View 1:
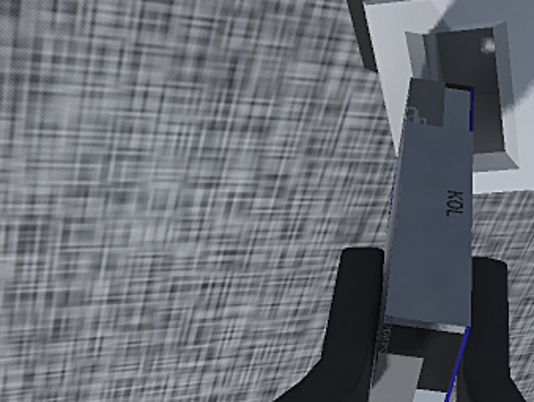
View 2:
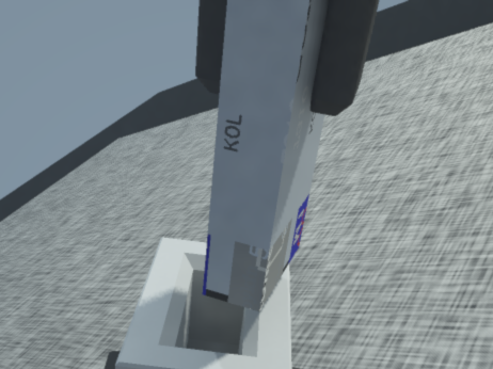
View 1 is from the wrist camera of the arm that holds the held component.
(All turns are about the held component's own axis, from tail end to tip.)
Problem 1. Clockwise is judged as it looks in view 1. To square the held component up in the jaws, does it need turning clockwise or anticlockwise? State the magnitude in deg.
5 deg anticlockwise

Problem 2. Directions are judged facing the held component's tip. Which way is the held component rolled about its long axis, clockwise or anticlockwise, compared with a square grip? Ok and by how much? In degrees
5 deg anticlockwise

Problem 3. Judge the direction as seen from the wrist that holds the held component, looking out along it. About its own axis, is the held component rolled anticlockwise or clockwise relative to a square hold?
clockwise

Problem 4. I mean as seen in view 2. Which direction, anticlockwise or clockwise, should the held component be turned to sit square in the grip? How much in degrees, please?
5 deg anticlockwise
